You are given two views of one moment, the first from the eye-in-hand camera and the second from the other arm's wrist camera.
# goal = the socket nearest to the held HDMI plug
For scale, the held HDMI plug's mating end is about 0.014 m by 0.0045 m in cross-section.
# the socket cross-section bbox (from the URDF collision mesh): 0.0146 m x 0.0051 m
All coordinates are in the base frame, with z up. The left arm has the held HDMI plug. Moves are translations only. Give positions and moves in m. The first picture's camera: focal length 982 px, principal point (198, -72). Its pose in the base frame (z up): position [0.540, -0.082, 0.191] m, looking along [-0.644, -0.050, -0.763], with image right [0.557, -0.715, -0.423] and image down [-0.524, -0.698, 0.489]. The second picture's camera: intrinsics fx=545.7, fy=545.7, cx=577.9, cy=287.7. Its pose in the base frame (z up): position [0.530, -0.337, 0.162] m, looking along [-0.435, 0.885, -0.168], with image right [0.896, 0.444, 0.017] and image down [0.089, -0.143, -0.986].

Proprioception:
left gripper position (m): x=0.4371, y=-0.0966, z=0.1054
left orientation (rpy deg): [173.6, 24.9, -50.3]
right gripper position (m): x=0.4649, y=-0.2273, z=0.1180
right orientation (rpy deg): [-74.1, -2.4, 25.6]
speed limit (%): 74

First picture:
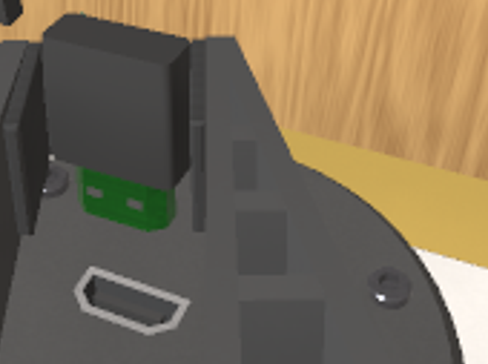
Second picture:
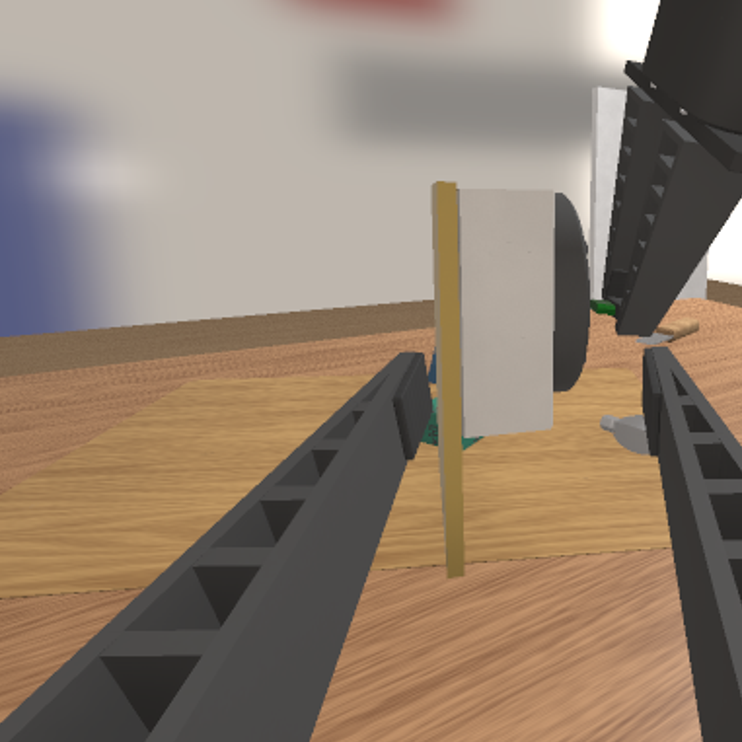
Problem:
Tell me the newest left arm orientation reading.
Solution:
[173.6, 24.9, -50.3]
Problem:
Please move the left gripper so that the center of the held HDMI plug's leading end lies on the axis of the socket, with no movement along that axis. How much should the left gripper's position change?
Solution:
x=-0.0001, y=0.0001, z=0.0022
